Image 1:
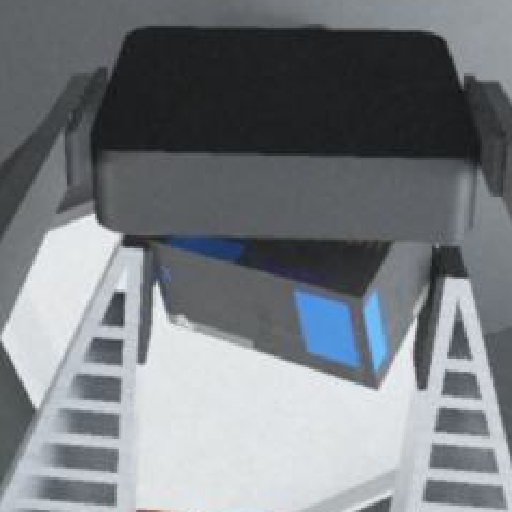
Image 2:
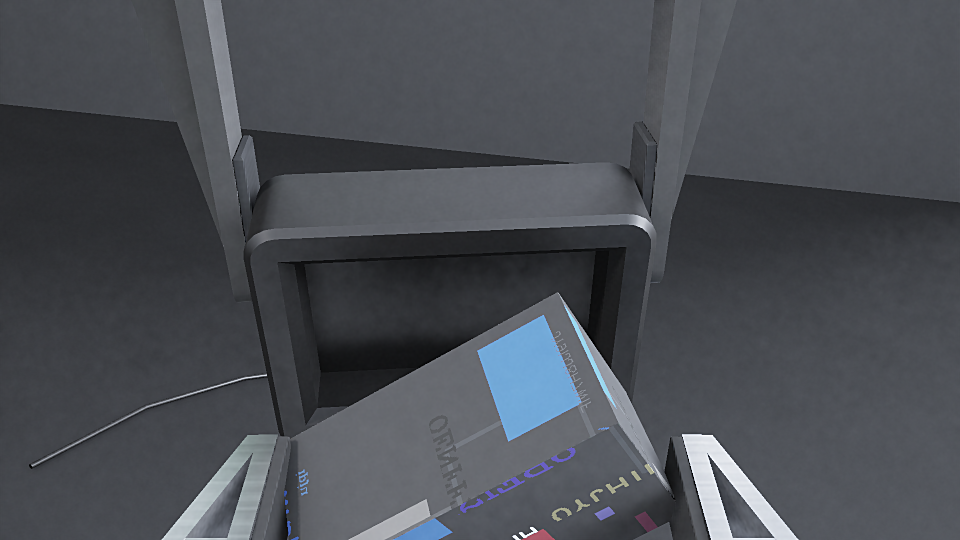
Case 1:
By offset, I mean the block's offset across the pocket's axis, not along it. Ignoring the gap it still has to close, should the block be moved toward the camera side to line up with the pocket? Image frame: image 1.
Yes

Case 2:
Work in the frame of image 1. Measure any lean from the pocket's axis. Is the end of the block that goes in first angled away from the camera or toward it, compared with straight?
toward

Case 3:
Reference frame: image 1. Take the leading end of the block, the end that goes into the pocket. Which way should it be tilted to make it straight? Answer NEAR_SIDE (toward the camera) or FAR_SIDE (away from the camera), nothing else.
FAR_SIDE

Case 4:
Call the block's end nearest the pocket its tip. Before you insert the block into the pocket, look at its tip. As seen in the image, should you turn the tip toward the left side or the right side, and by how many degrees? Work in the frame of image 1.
The right side, 10 degrees

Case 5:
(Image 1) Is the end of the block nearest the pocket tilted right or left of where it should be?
left

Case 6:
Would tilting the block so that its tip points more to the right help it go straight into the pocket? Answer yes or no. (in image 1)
yes
